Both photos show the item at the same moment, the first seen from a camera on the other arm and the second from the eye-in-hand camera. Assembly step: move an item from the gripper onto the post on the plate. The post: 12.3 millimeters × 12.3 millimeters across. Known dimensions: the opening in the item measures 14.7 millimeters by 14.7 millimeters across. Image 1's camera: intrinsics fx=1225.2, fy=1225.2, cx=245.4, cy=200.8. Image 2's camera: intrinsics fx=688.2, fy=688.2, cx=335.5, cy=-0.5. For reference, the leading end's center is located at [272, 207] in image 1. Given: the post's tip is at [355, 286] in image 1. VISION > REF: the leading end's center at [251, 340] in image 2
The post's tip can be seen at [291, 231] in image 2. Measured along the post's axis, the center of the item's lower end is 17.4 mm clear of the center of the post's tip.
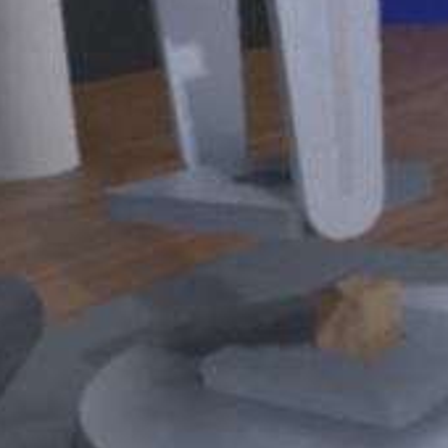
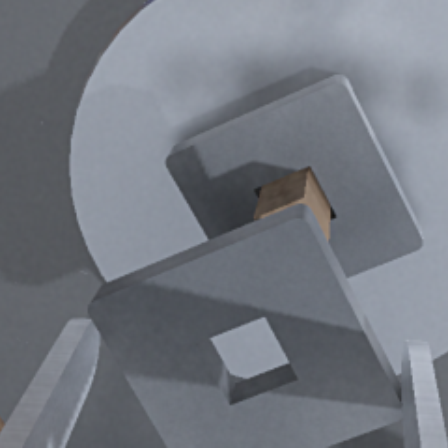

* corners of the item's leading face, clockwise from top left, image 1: [103, 220], [255, 180], [437, 194], [294, 242]
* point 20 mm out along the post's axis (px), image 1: [347, 187]
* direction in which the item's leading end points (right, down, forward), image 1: [0.06, 0.98, 0.18]
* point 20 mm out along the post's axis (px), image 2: [282, 291]
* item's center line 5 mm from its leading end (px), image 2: [247, 358]
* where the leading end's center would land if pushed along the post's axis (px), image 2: [263, 284]
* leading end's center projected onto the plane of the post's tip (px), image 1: [279, 292]
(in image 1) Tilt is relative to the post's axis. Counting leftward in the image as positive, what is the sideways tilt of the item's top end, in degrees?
-1.7°
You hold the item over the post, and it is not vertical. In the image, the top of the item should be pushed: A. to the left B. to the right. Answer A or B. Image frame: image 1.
A
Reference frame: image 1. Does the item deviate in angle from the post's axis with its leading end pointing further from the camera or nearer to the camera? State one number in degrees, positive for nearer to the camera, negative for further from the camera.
1.8
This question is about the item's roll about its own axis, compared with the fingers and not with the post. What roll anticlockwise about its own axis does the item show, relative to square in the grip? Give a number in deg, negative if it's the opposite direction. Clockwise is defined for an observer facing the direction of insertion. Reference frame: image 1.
28.9
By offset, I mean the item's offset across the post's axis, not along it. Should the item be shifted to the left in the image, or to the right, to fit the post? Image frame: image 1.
It should be shifted to the right.
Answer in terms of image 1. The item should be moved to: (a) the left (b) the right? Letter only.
b
